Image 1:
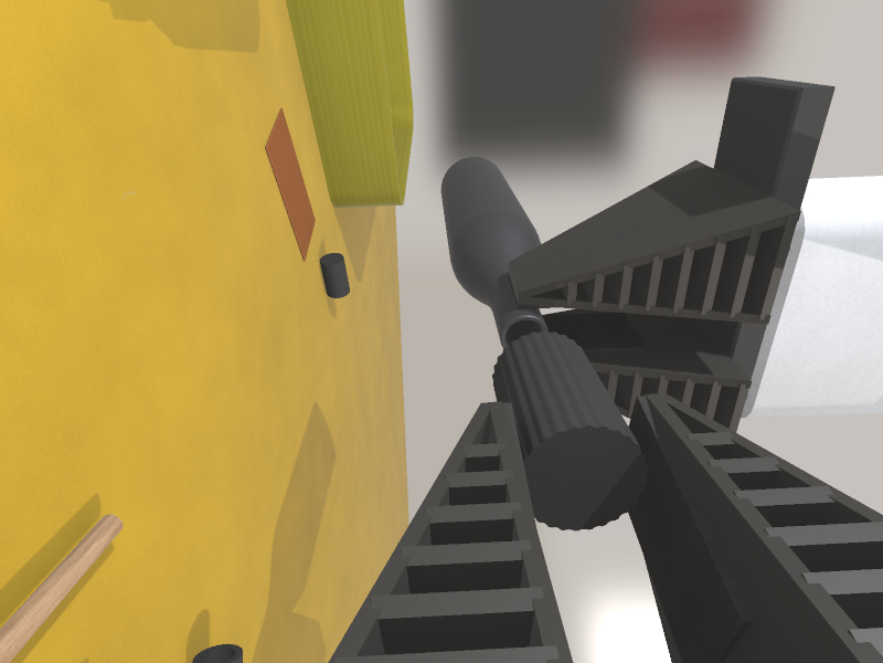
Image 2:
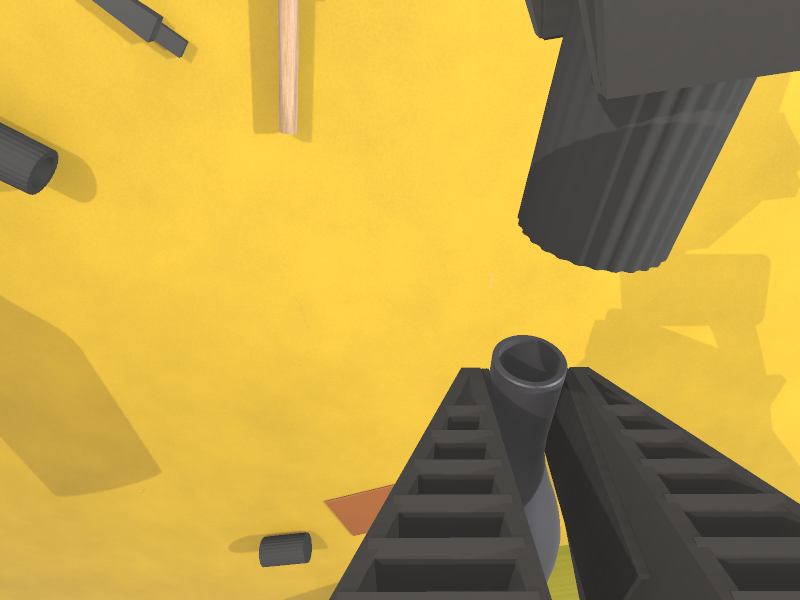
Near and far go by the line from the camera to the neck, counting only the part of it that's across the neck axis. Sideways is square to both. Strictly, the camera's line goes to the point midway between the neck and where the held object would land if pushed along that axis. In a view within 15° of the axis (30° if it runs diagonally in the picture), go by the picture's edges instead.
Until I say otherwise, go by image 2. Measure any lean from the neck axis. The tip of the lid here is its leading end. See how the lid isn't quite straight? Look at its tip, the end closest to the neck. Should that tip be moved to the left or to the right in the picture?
Right
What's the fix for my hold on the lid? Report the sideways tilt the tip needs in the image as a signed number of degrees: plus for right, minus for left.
4°
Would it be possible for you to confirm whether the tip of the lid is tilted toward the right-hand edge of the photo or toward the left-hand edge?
It is tilted toward the left-hand edge.
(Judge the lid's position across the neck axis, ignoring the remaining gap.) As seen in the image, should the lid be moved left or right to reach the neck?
Left
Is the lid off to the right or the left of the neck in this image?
The right
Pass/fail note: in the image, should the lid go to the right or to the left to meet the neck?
To the left
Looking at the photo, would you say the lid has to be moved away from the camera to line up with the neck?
No
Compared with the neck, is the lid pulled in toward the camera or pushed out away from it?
Pushed out
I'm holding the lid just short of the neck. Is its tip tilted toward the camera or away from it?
Toward the camera.
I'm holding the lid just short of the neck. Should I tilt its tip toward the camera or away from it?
Away from the camera.
